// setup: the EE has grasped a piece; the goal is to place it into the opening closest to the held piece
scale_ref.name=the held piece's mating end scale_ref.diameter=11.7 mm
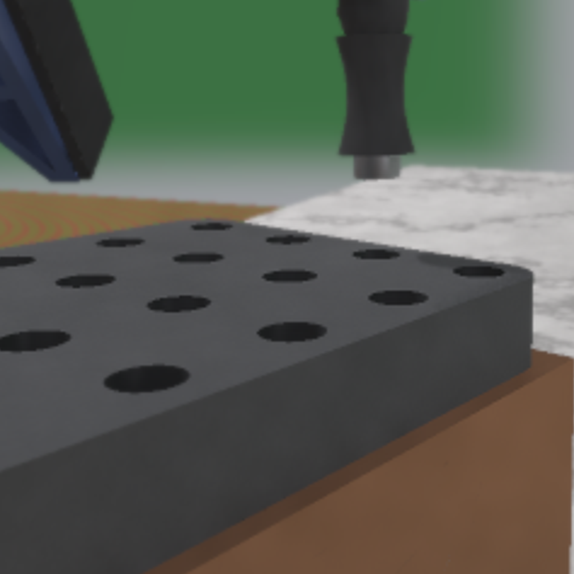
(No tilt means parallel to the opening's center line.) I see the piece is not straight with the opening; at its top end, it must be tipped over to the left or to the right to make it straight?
It must be tipped to the right.
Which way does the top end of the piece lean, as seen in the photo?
Left
